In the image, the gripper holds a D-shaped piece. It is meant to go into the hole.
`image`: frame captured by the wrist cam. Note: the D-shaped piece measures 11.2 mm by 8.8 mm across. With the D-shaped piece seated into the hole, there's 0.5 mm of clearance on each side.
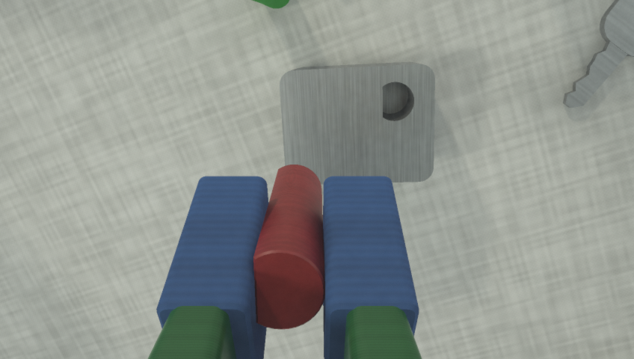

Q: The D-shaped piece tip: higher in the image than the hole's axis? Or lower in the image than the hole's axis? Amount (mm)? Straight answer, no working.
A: lower, 11.8 mm
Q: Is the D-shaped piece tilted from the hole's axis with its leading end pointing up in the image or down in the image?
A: up
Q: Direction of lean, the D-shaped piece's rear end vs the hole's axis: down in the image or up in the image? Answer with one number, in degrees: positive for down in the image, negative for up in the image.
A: 2
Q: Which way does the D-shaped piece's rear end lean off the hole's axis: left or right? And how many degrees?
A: right, 5°
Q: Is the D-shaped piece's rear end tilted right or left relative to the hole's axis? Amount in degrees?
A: right, 5°
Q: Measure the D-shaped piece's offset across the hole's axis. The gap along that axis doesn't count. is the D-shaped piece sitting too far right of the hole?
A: no
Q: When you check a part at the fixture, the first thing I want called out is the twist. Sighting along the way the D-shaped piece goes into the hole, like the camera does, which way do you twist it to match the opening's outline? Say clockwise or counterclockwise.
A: counterclockwise
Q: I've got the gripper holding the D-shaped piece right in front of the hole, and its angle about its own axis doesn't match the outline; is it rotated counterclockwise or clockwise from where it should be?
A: It's rotated 3° clockwise from where it should be.
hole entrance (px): (394, 101)
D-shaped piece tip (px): (294, 190)
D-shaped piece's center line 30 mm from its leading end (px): (285, 257)
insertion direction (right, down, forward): [0.08, -0.26, 0.96]
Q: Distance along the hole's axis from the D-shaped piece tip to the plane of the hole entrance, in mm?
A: Hard to tell from nearly end-on: about 51 to 68 mm. A side view would settle it.
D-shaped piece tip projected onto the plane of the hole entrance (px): (317, 137)
